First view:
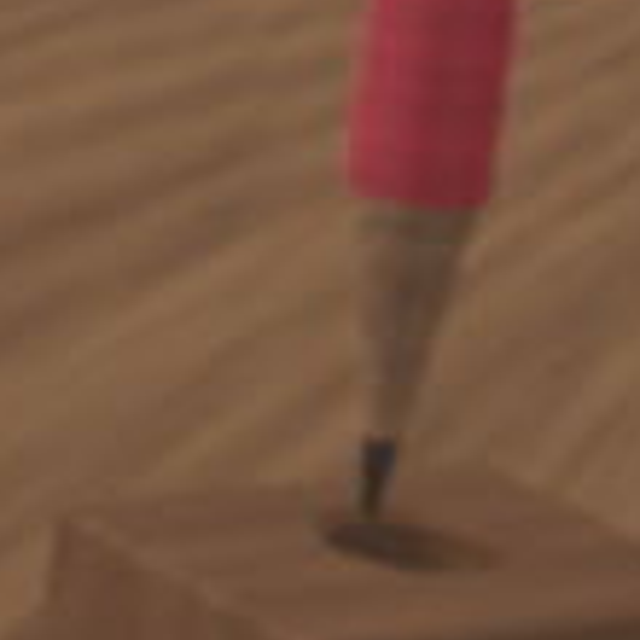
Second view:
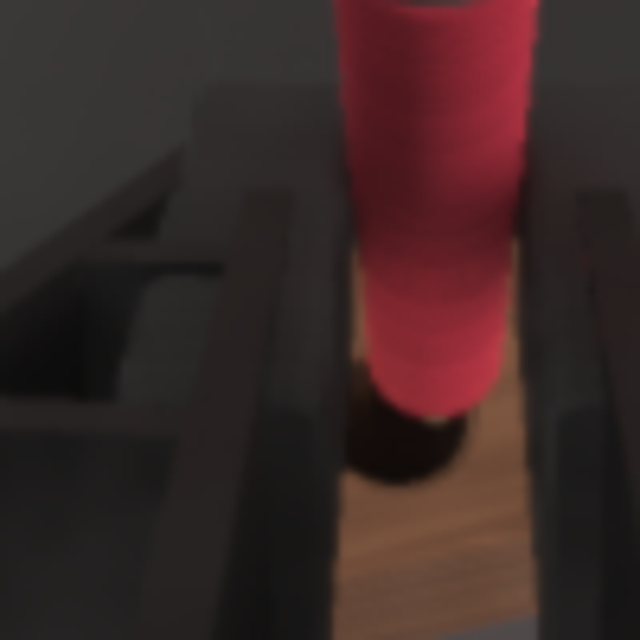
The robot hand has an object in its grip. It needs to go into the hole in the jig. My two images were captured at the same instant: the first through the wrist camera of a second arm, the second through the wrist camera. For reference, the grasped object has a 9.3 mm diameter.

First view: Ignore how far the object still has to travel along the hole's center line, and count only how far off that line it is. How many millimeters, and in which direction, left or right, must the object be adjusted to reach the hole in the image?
3.1 mm, right
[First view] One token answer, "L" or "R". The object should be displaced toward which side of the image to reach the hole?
R
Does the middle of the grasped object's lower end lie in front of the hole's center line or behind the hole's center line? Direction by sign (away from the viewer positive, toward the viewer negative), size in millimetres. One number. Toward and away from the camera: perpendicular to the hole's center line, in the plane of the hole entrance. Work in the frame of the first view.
-0.9
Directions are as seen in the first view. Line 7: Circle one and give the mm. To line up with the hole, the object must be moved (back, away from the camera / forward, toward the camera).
Back, away from the camera, 0.9 mm
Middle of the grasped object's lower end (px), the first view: [369, 515]
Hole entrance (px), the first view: [415, 538]
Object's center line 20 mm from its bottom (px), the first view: [415, 200]
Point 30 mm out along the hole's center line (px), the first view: [485, 65]
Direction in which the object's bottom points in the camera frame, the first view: [-0.15, 0.98, 0.12]
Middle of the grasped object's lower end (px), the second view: [435, 418]
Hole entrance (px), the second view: [394, 414]
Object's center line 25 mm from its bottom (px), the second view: [435, 338]
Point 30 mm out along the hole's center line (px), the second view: [388, 315]
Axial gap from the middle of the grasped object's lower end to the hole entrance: 1.3 mm
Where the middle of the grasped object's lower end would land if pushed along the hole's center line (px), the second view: [435, 422]
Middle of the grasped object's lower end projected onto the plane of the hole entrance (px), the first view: [366, 535]
